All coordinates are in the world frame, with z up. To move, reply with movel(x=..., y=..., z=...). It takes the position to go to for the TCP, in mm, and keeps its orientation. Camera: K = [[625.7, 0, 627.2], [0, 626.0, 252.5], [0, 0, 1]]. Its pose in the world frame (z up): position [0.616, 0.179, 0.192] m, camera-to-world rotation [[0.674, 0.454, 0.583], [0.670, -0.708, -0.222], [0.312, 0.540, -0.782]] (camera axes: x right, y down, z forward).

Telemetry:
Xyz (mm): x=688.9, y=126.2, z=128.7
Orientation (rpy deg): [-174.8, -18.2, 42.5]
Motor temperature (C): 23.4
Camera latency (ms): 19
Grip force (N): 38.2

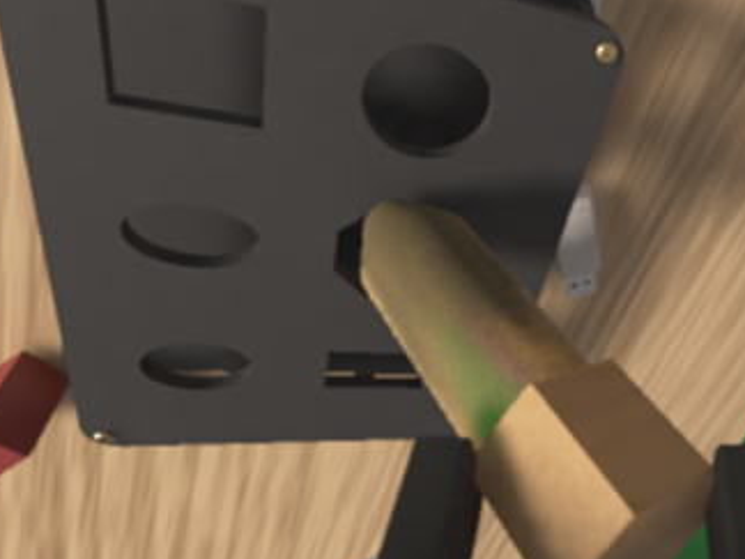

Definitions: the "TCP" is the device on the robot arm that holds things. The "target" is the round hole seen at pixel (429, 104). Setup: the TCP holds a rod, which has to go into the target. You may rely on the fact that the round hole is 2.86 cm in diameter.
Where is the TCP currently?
x=688.9, y=126.2, z=128.7
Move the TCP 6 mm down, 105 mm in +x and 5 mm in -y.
movel(x=793.9, y=121.2, z=122.7)
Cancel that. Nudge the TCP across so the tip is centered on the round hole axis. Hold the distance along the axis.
movel(x=678.6, y=156.0, z=132.2)
